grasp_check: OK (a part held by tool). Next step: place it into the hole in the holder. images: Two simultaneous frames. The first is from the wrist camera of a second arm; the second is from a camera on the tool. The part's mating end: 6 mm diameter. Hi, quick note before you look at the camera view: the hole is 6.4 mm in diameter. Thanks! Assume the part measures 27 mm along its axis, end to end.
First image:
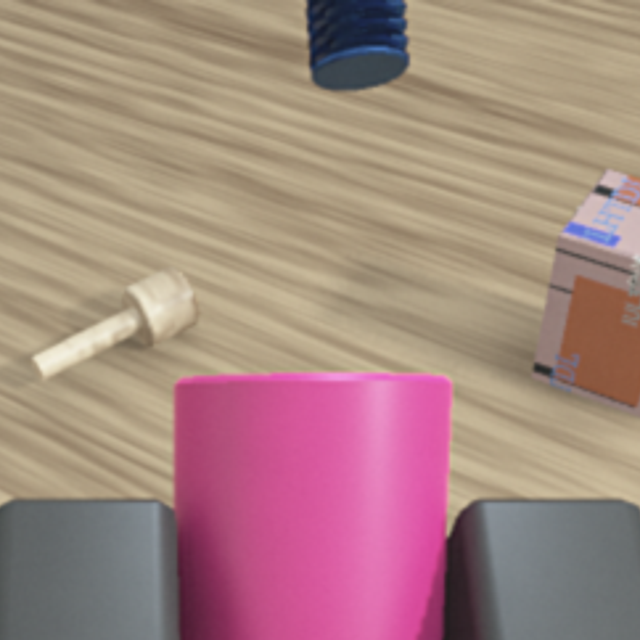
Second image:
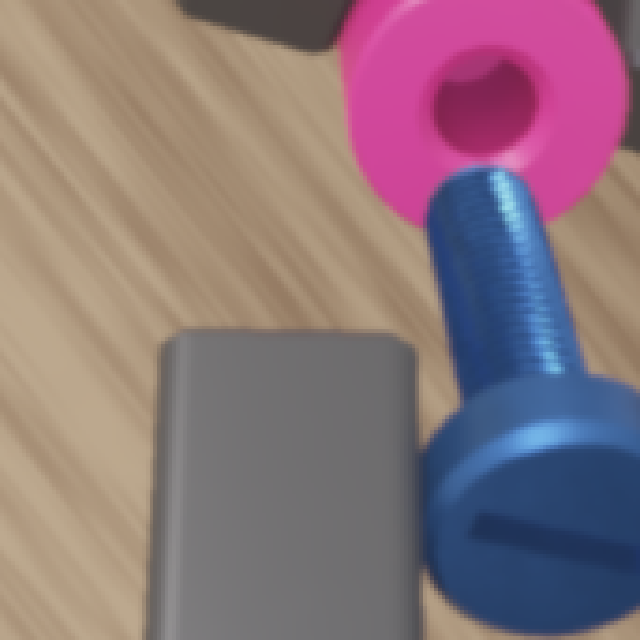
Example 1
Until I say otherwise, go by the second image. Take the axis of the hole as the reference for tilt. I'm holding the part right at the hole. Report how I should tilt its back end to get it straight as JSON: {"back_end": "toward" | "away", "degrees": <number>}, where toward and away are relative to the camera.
{"back_end": "toward", "degrees": 8}
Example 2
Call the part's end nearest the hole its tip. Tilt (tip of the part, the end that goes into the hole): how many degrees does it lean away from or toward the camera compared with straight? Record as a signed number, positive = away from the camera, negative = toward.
-8°
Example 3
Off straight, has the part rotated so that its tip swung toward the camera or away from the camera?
Toward the camera
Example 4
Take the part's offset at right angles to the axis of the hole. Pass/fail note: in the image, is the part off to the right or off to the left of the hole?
Off to the left
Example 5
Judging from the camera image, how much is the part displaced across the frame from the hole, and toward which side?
1.9 mm toward the left
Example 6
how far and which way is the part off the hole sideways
1.9 mm left
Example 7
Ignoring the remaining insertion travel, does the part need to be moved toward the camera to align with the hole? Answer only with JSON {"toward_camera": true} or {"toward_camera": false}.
{"toward_camera": false}
